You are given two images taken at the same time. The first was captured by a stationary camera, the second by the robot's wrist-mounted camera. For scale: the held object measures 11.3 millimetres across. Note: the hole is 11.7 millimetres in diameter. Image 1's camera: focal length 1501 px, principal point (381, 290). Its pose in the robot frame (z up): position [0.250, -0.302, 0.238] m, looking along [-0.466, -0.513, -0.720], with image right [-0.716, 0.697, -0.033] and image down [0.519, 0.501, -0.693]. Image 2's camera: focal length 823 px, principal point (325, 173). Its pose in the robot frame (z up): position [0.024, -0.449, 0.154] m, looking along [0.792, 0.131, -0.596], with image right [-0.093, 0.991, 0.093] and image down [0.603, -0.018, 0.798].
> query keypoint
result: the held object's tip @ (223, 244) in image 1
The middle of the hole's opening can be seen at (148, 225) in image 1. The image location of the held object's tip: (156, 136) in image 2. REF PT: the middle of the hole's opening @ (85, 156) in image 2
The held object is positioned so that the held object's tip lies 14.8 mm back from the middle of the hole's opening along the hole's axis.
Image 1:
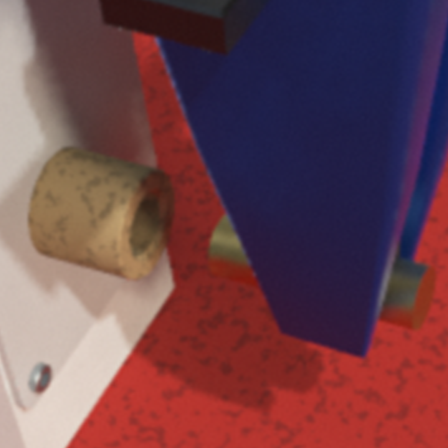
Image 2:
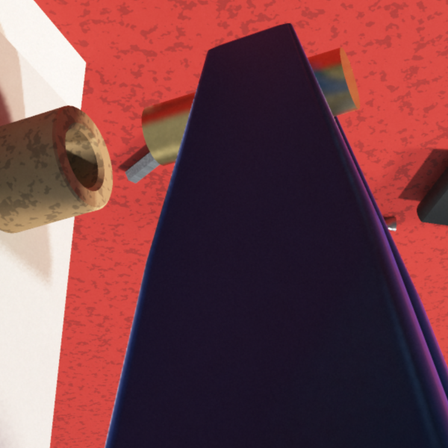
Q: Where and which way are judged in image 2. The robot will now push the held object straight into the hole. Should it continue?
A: Yes. It's lined up and straight, so push it straight in.
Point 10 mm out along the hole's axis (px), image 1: (198, 238)
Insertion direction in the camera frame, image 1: [-0.93, -0.25, 0.28]
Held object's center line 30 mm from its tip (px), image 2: (309, 90)
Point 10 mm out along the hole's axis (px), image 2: (133, 142)
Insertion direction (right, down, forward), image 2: [-0.94, 0.26, 0.20]
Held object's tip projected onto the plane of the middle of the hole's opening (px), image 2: (85, 157)
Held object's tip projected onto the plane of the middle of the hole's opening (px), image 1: (148, 224)
